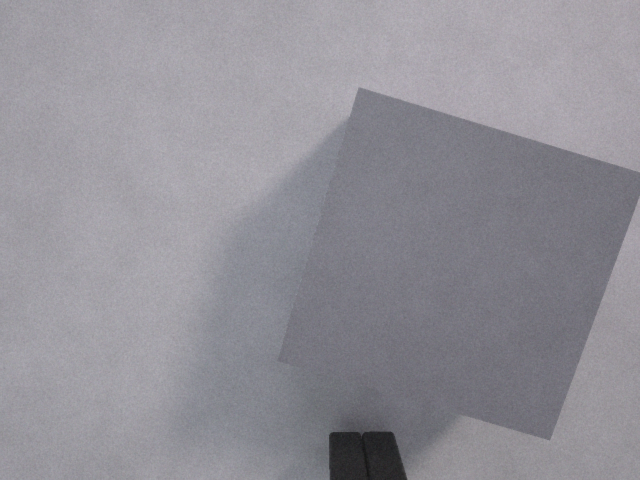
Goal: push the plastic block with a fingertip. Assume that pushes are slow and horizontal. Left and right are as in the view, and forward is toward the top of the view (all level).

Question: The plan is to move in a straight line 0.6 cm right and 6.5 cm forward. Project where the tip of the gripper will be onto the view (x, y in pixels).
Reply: (384, 236)

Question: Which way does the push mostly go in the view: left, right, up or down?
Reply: up

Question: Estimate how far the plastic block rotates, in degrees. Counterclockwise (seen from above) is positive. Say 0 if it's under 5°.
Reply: -17
